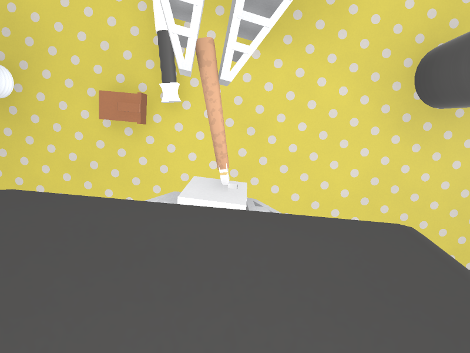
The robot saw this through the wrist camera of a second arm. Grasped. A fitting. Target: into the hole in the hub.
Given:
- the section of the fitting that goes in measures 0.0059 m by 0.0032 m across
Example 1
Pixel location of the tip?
[225, 184]
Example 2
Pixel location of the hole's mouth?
[232, 186]
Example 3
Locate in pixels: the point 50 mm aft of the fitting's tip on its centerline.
[206, 53]
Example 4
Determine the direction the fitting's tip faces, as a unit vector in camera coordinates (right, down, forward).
[0.14, 0.98, 0.12]
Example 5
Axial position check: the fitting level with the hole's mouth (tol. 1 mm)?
yes
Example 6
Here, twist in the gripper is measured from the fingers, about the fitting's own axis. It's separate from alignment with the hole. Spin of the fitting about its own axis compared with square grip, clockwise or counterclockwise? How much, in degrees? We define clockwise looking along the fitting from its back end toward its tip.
Hard to tell from this view: probably between 39° clockwise and 8° clockwise. I'd look again from closer, or from another side.
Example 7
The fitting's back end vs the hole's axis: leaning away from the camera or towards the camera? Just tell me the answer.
away
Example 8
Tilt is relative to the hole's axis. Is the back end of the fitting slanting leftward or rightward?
It slants leftward.
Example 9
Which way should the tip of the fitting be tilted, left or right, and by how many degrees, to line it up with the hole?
Left, 15 degrees
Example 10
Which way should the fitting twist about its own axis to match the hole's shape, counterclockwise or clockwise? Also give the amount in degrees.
Unclear from this view: somewhere between 6° clockwise and 26° counterclockwise. I'd look again from closer, or from another side.
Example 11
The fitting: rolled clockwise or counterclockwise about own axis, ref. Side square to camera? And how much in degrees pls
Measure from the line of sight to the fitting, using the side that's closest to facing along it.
Unclear from this view: somewhere between 18° clockwise and 14° counterclockwise. A closer look or another angle would help.
